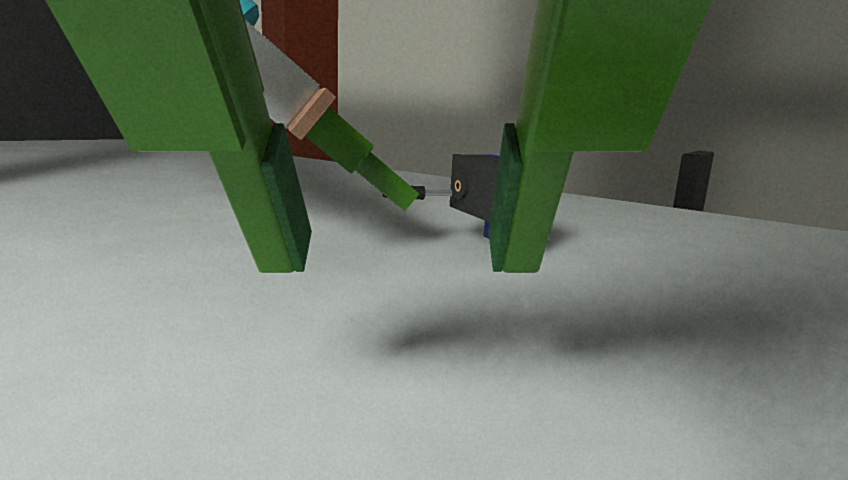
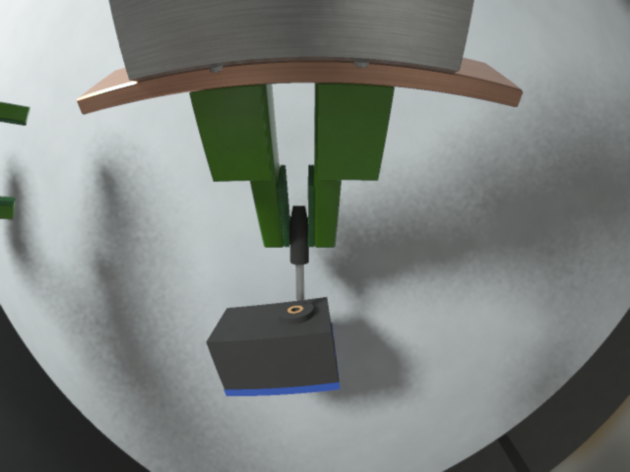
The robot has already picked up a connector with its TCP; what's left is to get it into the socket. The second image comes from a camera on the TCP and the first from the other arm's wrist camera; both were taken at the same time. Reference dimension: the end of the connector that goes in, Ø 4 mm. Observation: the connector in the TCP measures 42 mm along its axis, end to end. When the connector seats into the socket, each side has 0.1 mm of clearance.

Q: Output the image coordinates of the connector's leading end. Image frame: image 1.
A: (452, 192)
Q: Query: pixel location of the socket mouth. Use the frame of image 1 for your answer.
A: (457, 185)
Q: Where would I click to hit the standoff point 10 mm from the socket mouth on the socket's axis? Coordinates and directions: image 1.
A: (443, 186)
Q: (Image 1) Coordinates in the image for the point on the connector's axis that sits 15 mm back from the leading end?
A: (428, 192)
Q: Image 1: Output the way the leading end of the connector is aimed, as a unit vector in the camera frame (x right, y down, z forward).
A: [0.96, -0.02, 0.29]
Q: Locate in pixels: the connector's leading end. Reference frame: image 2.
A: (300, 299)
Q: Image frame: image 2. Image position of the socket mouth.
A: (295, 309)
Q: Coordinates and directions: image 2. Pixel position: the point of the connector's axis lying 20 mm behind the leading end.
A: (299, 257)
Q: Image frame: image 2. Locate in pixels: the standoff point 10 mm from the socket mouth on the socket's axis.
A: (291, 289)
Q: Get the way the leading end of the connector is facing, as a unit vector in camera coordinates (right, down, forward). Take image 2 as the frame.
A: [0.00, 0.98, 0.20]
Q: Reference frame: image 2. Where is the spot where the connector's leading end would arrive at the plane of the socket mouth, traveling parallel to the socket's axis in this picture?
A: (301, 304)
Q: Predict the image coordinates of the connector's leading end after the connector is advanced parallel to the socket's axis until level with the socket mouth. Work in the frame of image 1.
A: (455, 192)
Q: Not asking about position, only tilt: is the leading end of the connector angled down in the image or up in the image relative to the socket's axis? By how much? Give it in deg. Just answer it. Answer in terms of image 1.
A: 1.6 degrees down
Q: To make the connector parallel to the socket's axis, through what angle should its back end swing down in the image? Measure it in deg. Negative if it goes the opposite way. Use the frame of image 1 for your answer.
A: 1.6
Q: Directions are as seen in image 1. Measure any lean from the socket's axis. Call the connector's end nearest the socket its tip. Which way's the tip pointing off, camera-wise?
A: Toward the camera.
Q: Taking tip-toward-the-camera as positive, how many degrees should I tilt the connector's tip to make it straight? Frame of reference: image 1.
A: -8.3 degrees
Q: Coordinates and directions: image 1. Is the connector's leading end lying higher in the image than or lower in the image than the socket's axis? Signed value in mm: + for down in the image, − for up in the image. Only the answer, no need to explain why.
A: 4.2
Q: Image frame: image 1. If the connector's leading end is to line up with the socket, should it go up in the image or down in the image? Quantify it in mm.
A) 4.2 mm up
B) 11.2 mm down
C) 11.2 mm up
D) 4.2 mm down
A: A
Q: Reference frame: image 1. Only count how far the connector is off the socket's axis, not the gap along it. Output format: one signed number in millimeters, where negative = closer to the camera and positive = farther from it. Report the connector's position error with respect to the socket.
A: 3.1
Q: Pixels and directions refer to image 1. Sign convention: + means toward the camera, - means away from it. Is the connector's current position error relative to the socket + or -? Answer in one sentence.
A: The error is -.
